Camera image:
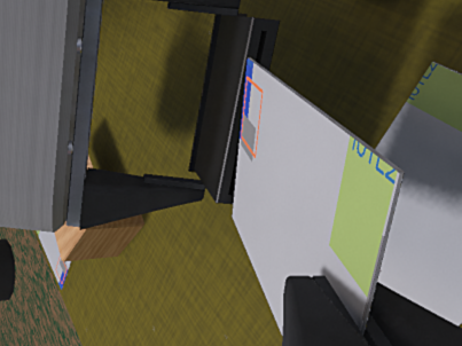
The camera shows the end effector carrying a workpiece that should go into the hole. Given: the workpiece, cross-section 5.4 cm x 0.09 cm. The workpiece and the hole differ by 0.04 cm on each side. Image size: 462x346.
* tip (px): x=240, y=142
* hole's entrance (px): x=246, y=117
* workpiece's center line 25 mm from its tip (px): x=260, y=173
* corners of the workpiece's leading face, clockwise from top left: x=246, y=62, x=249, y=62, x=235, y=212, x=232, y=212
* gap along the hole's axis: 0.005 m
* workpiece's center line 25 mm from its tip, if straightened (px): x=269, y=167
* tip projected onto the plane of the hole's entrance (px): x=236, y=138

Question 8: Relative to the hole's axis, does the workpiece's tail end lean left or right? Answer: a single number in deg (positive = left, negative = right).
5

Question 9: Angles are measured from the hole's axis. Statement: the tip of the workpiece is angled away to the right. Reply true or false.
true

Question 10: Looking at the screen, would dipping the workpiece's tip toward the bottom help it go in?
Yes

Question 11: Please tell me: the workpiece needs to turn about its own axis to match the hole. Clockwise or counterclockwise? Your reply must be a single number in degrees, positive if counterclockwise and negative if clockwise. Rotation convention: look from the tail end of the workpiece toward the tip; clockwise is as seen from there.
-7

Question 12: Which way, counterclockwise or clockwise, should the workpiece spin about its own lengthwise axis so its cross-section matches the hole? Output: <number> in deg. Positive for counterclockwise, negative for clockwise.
-7

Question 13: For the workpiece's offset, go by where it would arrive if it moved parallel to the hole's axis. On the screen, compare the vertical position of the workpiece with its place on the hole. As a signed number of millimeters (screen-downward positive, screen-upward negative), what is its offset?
+7 mm

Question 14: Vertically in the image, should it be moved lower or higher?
Higher

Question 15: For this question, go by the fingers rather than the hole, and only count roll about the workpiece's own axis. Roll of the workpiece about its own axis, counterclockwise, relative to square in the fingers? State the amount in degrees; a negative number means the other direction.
0
